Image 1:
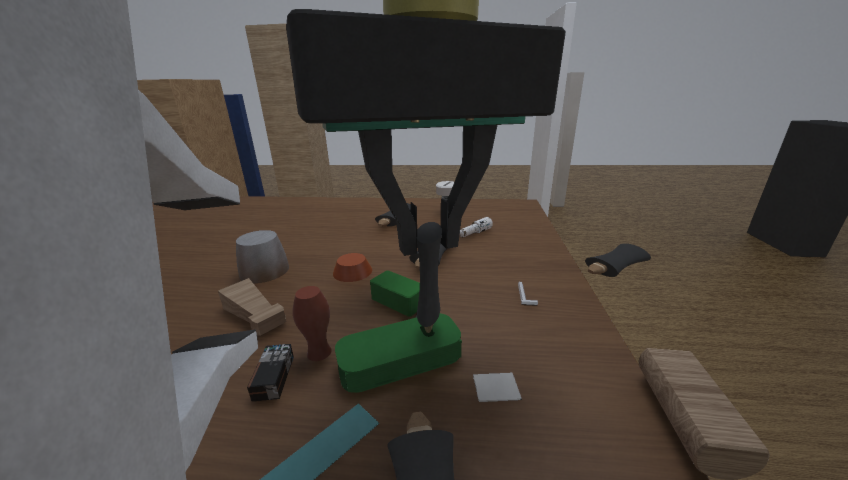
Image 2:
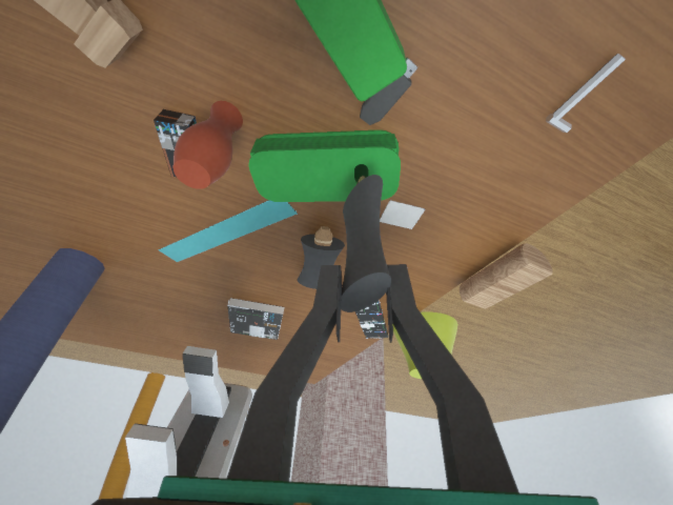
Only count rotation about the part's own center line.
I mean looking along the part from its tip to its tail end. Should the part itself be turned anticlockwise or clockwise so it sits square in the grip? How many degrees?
clockwise, 28°

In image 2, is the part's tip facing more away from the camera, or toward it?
away
